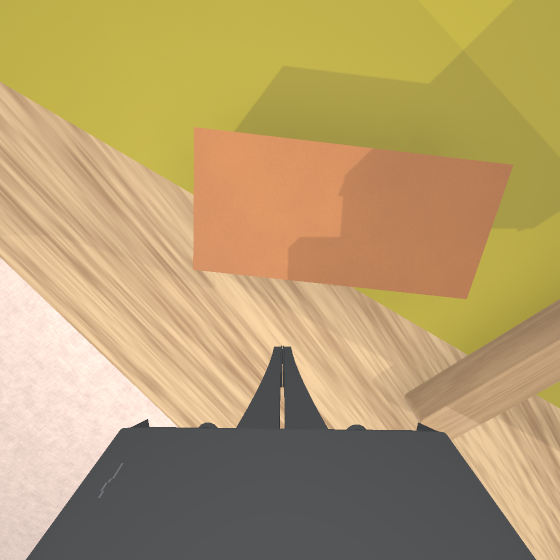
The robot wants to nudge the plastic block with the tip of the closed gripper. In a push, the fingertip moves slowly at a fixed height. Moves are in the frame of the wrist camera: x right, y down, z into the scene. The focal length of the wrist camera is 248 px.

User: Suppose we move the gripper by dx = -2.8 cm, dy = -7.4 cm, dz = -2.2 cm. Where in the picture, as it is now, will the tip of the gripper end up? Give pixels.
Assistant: (214, 182)

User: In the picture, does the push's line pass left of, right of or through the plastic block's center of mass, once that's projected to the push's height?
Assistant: Left of it

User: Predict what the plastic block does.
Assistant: It slides, and turns clockwise by about 30° (seen from above).
